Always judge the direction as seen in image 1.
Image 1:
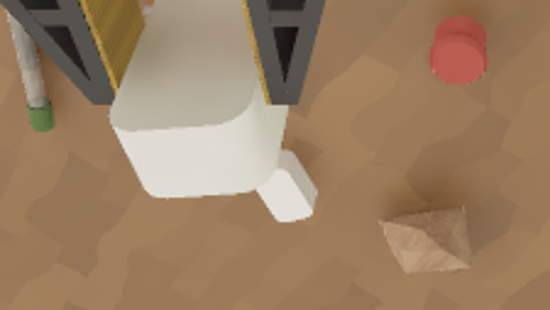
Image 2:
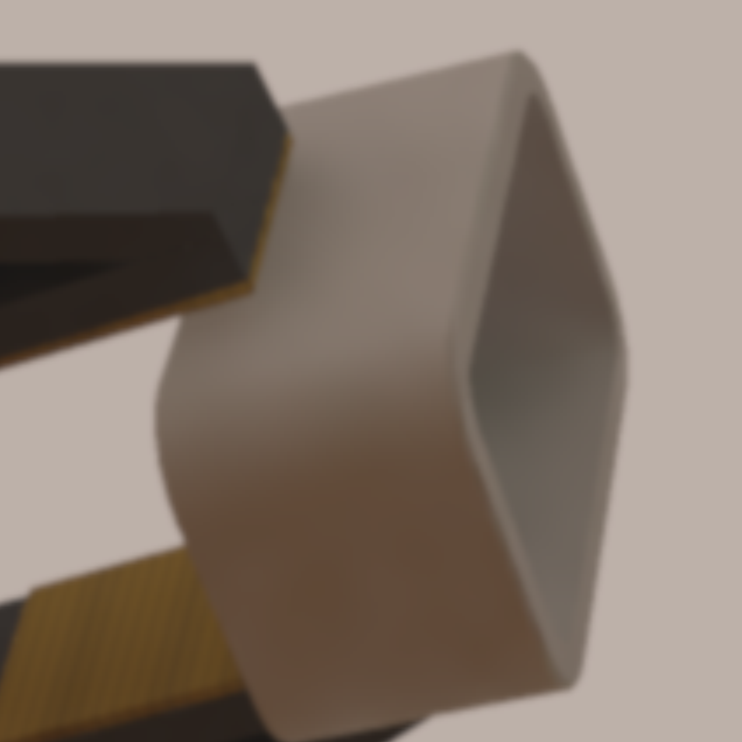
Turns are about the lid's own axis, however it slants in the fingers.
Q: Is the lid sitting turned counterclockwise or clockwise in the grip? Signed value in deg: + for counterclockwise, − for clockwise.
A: 2

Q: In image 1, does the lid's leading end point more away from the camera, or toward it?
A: away
